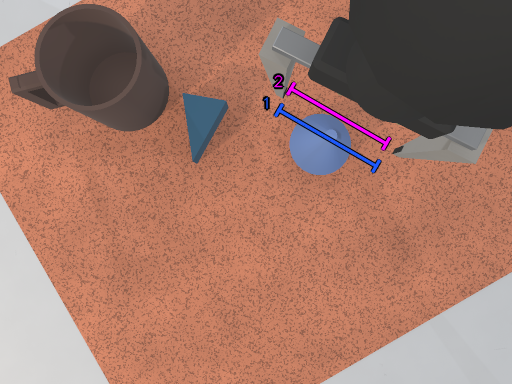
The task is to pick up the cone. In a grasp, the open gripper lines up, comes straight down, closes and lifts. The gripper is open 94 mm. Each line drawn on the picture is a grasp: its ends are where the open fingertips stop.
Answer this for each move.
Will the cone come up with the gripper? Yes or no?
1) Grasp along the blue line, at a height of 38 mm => Yes
